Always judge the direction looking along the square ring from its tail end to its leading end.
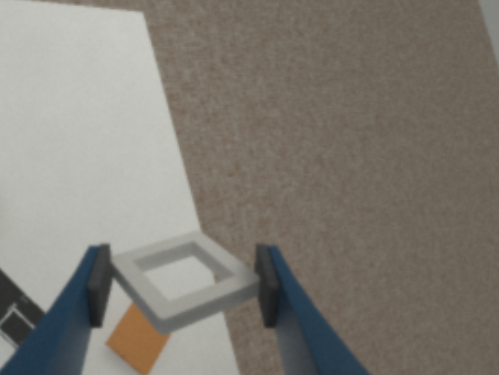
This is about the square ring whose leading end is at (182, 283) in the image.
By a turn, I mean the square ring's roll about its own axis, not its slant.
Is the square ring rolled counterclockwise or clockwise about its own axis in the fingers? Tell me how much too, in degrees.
32° counterclockwise
